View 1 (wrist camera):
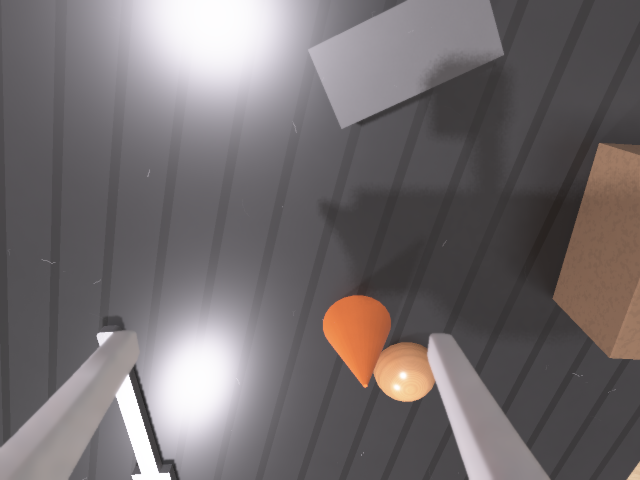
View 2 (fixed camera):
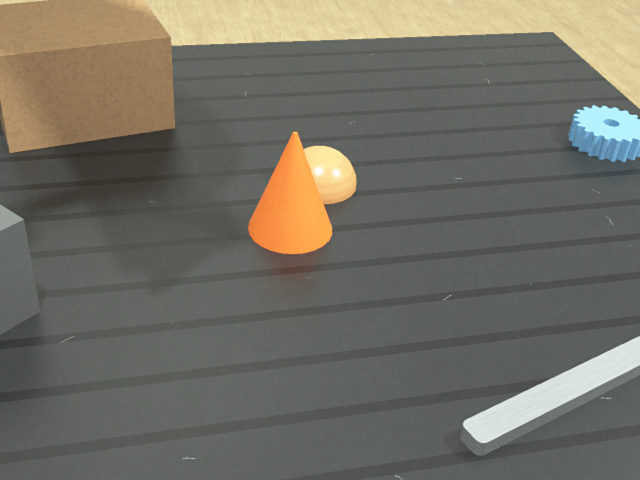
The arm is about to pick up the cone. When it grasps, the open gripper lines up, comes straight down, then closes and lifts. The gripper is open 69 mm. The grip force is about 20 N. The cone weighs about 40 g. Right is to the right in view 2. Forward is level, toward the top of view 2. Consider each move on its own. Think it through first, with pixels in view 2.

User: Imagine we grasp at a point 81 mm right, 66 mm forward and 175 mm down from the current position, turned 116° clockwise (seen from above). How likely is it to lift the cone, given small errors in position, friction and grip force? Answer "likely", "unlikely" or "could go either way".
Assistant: Open fingertips: (213, 225) and (335, 231)
Their height above the table: 15 mm
Way in: clear.
The fingers overlap it by 8 mm from their tips.
They only catch its edge, so the first finger pushes it aside.
Answer: unlikely

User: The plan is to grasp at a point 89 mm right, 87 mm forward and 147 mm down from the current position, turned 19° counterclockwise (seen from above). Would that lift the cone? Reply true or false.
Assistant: Open fingertips: (250, 143) and (335, 192)
Their height above the table: 43 mm
Way in: clear.
The fingers overlap it by 22 mm from their tips.
Width at the pads: 17 mm
Once gripped, the pads press on it about 20° from head-on.
Weight: about 40 g
Center of mass: (291, 204), 1 mm horizontally from the middle of where it's gripped
The pads can hold that.
Answer: true

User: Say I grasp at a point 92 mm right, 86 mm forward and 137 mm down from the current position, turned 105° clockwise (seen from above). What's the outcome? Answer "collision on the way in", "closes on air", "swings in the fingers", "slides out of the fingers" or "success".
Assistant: Open fingertips: (236, 157) and (357, 151)
Their height above the table: 52 mm
Way in: clear.
The fingers overlap it by 13 mm from their tips.
Width at the pads: 11 mm
Once gripped, the pads press on it about 20° from head-on.
Weight: about 40 g
Center of mass: (291, 204), 1 mm horizontally from the middle of where it's gripped
The pads can hold that.
Answer: success

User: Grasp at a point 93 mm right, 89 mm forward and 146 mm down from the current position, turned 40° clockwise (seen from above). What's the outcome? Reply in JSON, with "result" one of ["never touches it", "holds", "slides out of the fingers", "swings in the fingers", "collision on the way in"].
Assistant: Open fingertips: (284, 196) and (313, 136)
Their height above the table: 43 mm
Way in: clear.
The fingers overlap it by 22 mm from their tips.
Width at the pads: 17 mm
Once gripped, the pads press on it about 20° from head-on.
Weight: about 40 g
Center of mass: (291, 204), 3 mm horizontally from the middle of where it's gripped
The pads can hold that.
Answer: {"result": "holds"}

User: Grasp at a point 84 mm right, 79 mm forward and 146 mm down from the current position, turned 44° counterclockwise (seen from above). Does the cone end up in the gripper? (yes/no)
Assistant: Open fingertips: (225, 159) and (340, 187)
Their height above the table: 43 mm
Way in: clear.
The fingers overlap it by 9 mm from their tips.
They meet a corner or a slope.
That's too steep for friction to hold.
Answer: no
